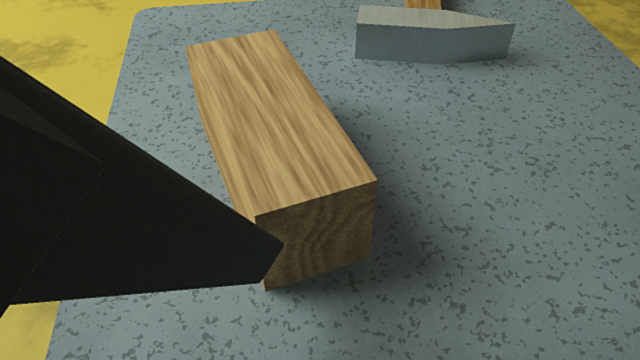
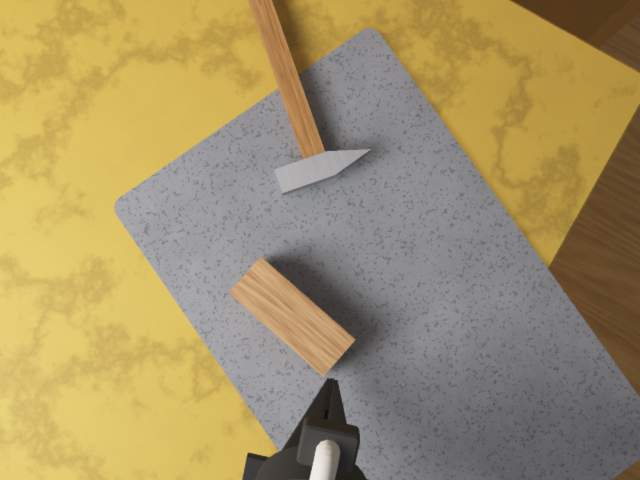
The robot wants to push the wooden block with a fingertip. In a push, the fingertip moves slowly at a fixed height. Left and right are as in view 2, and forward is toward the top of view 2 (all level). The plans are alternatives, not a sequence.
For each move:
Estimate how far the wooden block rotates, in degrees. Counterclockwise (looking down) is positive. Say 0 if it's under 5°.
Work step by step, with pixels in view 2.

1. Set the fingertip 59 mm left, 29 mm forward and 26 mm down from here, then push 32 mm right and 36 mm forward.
Center of mass: (292, 315)
Path: (258, 344) to (297, 300)
Looking along the push, its line passes 5 mm left of the center of mass.
Pushing on the left turns it clockwise.
Answer: -26

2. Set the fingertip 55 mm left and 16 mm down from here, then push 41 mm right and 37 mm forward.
Center of mass: (292, 315)
Path: (261, 382) to (313, 336)
Looking along the push, its line passes 23 mm right of the center of mass.
Pushing on the right turns it counterclockwise.
Answer: 22

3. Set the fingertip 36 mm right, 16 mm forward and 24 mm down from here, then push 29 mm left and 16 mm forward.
Center of mass: (292, 315)
Path: (375, 360) to (339, 341)
Looking along the push, its line passes 1 mm left of the center of mass.
That leaves almost no lever to turn it.
Answer: 0

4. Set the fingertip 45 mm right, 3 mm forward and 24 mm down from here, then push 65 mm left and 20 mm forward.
Center of mass: (292, 315)
Path: (386, 378) to (305, 353)
Looking along the push, its line passes 26 mm left of the center of mass.
Pushing on the left turns it clockwise.
Answer: -14

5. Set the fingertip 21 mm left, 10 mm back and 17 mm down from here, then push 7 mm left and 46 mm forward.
Center of mass: (292, 315)
Path: (304, 394) to (296, 336)
The line of the push goes through the center of mass.
The fingertip meets that side 50° from head-on, so it slides along it, and the force ends up right of the center of mass.
That turns it counterclockwise.
Answer: 12

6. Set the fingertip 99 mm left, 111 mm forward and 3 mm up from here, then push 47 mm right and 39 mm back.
Center of mass: (292, 315)
Path: (205, 241) to (264, 292)
The line of the push goes through the center of mass.
That leaves almost no lever to turn it.
Answer: 0
